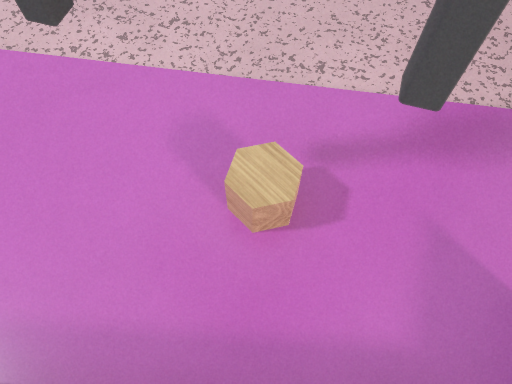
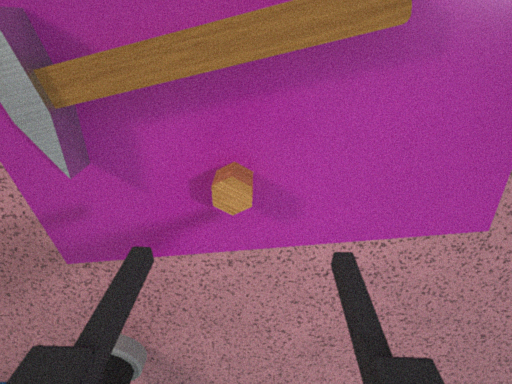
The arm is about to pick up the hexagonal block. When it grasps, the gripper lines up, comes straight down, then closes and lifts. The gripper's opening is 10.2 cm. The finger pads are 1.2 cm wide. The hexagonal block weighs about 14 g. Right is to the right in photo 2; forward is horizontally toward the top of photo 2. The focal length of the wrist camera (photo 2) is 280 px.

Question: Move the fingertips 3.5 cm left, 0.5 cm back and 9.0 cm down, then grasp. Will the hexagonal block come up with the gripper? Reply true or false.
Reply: true
